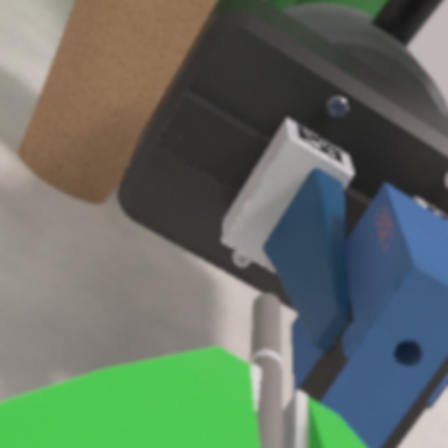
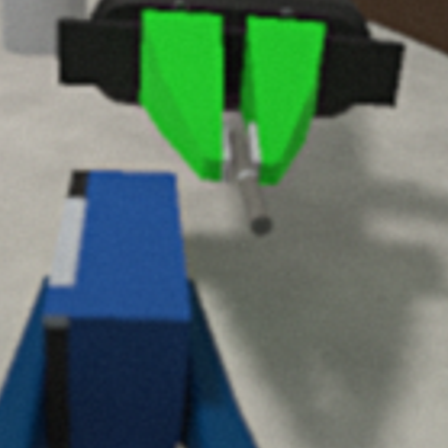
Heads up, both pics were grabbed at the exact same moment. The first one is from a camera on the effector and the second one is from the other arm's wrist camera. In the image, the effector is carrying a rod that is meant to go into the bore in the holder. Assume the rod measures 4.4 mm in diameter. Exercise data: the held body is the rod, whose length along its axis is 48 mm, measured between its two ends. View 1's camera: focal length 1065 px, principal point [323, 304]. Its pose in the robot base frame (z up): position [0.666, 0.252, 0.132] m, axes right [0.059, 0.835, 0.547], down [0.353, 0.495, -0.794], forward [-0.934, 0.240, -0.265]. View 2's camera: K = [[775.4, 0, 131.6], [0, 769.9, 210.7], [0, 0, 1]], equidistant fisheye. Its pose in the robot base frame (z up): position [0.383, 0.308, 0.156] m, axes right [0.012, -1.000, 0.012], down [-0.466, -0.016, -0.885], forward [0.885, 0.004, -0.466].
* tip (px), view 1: [266, 306]
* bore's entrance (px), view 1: [407, 354]
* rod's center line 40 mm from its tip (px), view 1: [264, 435]
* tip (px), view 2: [261, 226]
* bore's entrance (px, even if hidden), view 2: [122, 241]
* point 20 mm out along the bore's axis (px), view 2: [124, 194]
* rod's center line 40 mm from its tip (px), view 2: [238, 150]
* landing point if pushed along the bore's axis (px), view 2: [269, 252]
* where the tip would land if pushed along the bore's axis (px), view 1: [266, 282]
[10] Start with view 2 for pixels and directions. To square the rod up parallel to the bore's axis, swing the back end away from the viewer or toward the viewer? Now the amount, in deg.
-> 0.0°
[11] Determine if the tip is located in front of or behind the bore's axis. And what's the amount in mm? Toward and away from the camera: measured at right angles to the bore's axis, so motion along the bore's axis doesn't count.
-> behind, 6.1 mm
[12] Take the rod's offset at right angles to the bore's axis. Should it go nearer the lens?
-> Yes
